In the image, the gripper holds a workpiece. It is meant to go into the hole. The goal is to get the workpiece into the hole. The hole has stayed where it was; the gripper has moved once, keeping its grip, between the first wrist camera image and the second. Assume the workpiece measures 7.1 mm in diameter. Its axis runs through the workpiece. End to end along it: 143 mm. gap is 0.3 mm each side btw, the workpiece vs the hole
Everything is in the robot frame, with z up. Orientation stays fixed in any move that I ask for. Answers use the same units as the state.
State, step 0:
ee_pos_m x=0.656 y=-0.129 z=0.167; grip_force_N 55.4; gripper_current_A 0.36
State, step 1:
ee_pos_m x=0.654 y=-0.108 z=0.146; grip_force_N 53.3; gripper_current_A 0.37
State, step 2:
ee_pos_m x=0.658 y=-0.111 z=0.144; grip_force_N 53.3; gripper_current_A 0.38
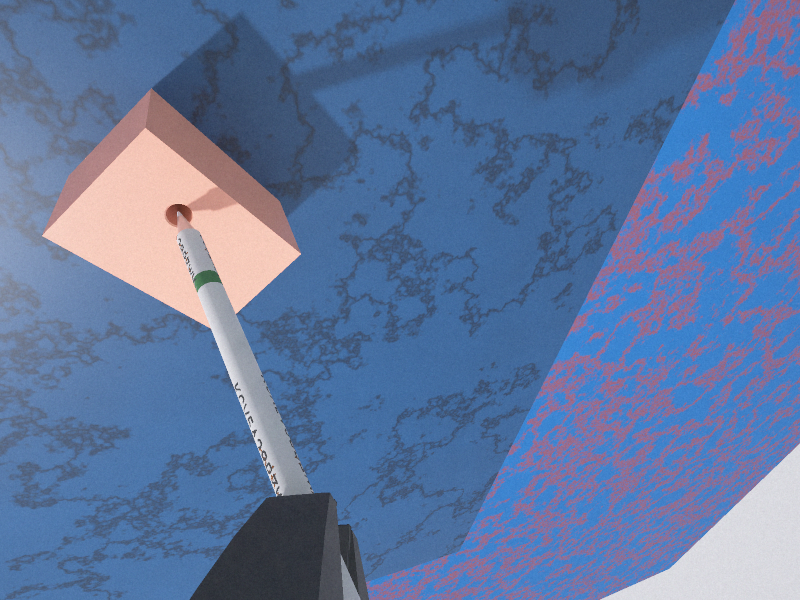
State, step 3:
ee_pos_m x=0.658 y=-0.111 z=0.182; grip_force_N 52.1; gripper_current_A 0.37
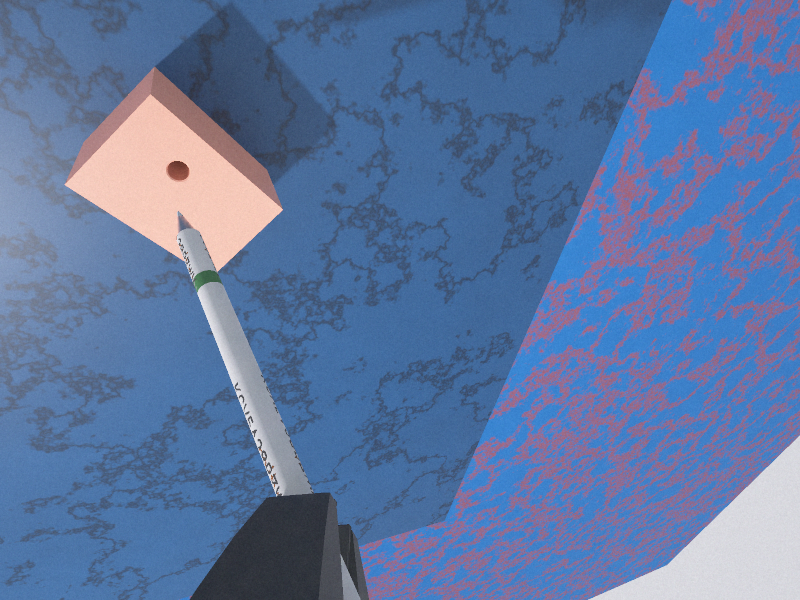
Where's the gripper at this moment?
x=0.658 y=-0.111 z=0.182
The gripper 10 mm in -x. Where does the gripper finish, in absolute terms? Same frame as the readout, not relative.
x=0.648 y=-0.111 z=0.182
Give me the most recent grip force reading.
52.1 N
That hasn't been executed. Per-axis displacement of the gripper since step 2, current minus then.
x=0.000 y=0.000 z=0.038
